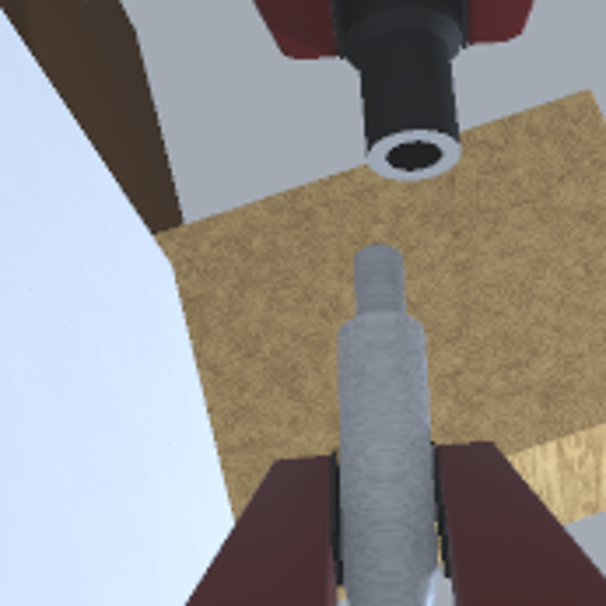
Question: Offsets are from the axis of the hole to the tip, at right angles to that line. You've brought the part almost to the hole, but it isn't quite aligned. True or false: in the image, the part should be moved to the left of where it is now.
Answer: False
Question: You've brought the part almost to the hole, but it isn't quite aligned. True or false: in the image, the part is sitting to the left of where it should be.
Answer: True
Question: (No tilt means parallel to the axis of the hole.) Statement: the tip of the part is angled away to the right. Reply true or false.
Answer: true
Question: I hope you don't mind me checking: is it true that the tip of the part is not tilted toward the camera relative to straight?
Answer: Yes
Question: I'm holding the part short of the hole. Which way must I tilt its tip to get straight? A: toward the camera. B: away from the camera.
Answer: A
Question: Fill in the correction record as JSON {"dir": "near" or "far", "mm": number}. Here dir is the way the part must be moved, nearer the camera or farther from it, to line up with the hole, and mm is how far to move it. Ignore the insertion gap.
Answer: {"dir": "near", "mm": 14.0}
